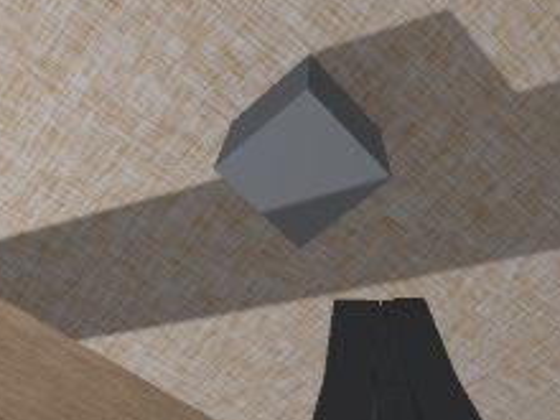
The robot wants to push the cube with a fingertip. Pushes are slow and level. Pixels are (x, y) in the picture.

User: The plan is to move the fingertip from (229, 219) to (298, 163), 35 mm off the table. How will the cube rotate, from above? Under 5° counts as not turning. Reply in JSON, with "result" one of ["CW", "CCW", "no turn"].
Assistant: {"result": "no turn"}
